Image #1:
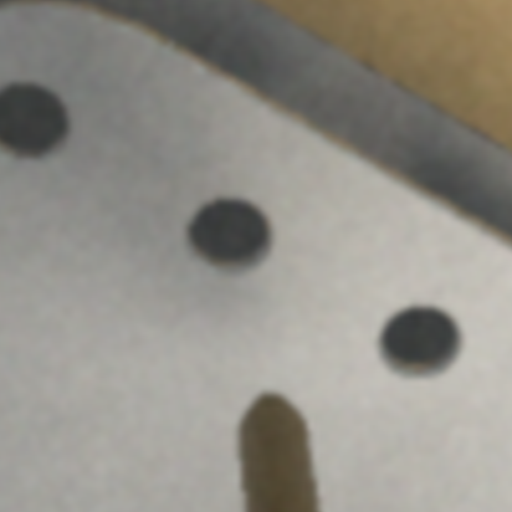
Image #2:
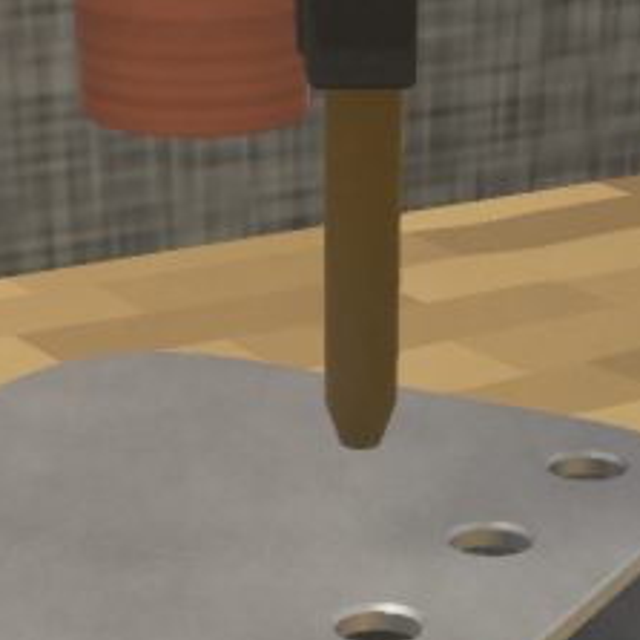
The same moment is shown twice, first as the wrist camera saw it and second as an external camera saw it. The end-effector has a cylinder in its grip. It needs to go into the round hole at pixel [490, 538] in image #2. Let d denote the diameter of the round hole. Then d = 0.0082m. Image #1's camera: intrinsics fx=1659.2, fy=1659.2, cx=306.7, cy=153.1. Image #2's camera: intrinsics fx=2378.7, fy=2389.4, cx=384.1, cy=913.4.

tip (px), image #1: (269, 408)
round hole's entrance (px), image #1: (229, 237)
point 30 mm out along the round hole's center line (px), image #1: (227, 390)
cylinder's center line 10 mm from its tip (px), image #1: (276, 464)
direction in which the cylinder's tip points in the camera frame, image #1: [-0.09, -0.39, 0.91]
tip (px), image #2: (360, 441)
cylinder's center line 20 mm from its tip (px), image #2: (362, 234)
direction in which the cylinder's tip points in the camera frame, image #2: [-0.02, 0.84, 0.55]
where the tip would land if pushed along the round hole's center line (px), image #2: (359, 556)
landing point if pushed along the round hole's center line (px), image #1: (267, 349)
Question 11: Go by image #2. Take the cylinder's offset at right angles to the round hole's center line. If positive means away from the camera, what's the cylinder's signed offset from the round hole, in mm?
-5.3 mm
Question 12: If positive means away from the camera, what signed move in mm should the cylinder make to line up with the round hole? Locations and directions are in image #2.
+5.3 mm
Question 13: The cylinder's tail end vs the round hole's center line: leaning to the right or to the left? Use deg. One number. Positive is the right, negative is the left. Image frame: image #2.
1
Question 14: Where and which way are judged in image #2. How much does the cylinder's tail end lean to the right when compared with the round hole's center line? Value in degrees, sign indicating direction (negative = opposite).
1
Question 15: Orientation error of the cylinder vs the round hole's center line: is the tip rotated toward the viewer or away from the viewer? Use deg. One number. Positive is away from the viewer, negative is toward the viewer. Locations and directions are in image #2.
3
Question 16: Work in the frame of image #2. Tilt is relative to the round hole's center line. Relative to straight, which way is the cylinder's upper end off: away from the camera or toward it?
Its upper end is off toward the camera.
